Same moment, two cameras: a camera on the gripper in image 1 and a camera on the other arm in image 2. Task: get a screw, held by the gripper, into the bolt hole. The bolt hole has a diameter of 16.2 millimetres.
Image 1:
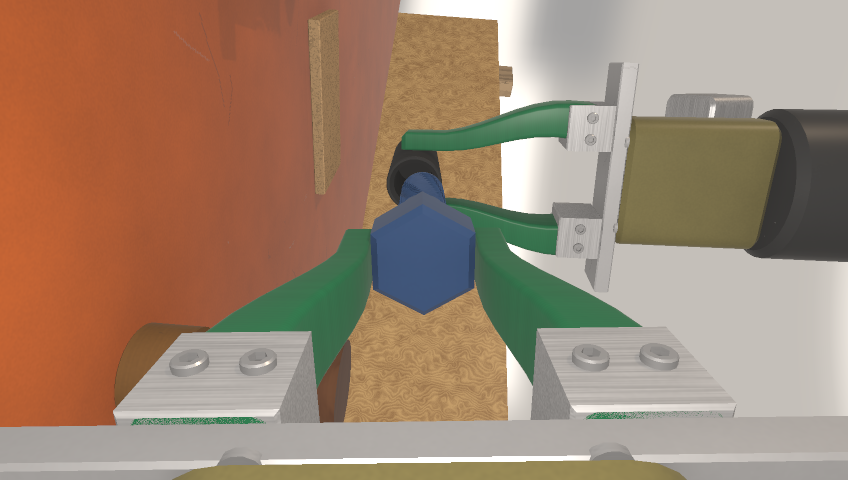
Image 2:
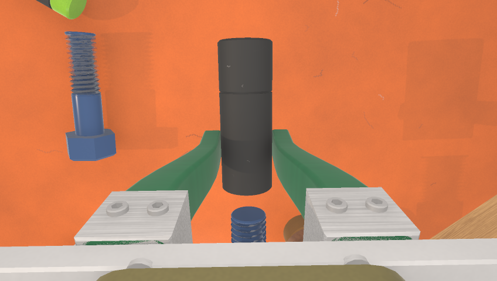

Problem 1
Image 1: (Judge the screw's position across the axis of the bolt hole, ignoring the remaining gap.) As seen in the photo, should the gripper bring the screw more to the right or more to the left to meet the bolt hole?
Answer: It should bring it more to the left.
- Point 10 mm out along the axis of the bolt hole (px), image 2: [247, 206]
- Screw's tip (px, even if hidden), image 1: [422, 192]
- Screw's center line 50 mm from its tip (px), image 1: [422, 235]
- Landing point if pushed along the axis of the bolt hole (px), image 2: [247, 188]
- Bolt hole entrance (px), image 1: [414, 184]
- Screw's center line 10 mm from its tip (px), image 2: [248, 233]
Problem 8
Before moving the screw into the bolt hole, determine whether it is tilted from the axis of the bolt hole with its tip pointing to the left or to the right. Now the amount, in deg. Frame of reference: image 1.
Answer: 0°
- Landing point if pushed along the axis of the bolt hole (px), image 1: [422, 185]
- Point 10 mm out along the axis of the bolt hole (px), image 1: [413, 190]
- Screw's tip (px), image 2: [248, 213]
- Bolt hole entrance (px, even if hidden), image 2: [247, 186]
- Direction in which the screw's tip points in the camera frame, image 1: [-0.01, -0.33, 0.94]
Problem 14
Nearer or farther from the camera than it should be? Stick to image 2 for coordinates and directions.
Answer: nearer
